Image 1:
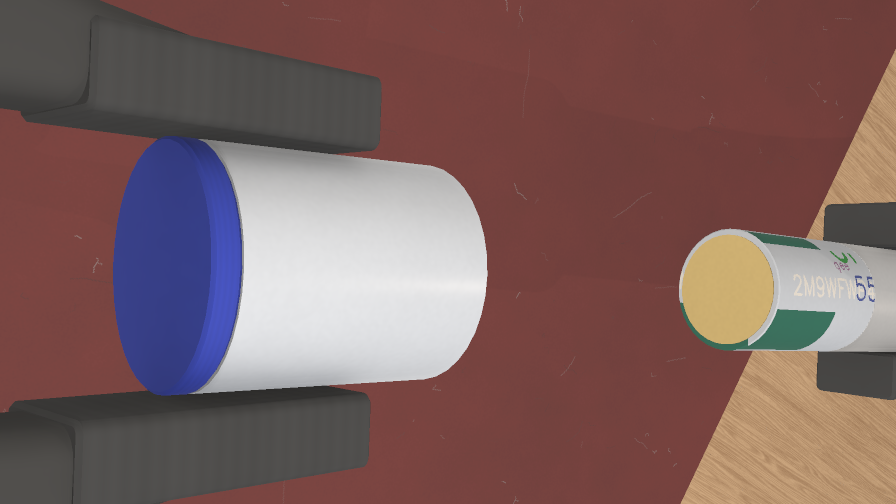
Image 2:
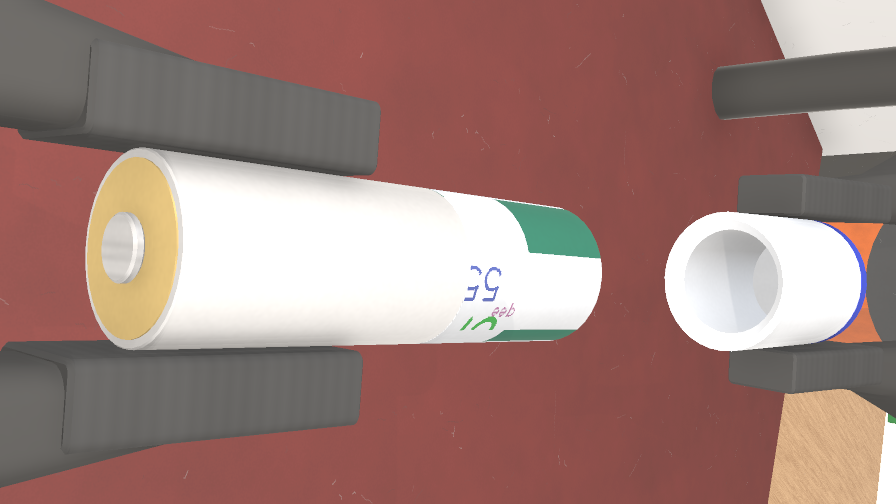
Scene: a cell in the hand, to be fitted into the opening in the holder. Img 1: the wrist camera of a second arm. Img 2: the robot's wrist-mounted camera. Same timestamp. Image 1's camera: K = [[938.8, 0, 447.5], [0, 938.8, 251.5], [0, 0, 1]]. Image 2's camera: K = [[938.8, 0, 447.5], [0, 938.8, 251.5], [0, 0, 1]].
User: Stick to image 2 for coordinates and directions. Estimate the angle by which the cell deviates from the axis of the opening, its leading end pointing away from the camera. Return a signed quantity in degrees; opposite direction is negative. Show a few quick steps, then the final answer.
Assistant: If it were straight, the cell would be seen about 40° from end-on
It's seen about 38° from end-on
Its tail end leans 40 - 38 = 2° toward the camera, so its leading end points away from the camera
Answer: 2
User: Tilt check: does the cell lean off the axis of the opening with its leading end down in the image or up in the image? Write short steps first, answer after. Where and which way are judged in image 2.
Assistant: Leading end at [547, 273]
50 mm back along its center line: [287, 257]
If it were straight, that would be at [275, 270]
The difference has a component of 12.9 px up in the image
At about 8.39 px/mm, that's 12.9 / 8.39 = 1.5 mm
Its tail end leans asin(1.5 / 50) = 2° that way, so its leading end points down in the image
Answer: Down
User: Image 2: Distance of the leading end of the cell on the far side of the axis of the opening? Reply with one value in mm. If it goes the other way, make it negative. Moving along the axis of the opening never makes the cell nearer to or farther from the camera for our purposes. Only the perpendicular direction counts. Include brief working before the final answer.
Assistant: Image 2: leading end at [547, 273], opening at [724, 281]
Image 1: leading end at [725, 289], opening at [417, 271]
Let g be the gap along the axis, d the offset away from image 2's camera, and s the offset downward in image 2
s ≈ -1.2 mm
In image 2 it looks 26.6 mm out along the axis: 0.5 g + 0.87 d + 0.01 s = 26.6
In image 1 it looks 53.2 mm out along the axis: 0.8 g - 0.6 d + 0.04 s = 53.2
Solving: g = 62.5 mm, d = -5.4 mm
Answer: -5.4
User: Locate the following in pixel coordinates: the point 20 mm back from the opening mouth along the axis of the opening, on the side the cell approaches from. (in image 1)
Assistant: [524, 274]
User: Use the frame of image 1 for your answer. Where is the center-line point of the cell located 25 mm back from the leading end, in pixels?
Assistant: [809, 295]
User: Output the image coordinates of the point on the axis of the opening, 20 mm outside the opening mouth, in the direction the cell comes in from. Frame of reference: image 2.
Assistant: [669, 281]
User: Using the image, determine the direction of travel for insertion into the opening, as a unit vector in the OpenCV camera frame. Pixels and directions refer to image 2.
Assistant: [0.72, 0.02, 0.69]
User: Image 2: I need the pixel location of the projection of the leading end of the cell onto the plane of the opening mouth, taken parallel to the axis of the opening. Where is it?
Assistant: [748, 275]
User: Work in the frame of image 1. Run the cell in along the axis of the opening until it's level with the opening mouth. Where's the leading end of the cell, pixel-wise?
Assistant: [441, 284]
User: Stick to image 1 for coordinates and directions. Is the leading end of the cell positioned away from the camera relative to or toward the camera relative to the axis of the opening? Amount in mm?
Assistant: 5.3 mm toward
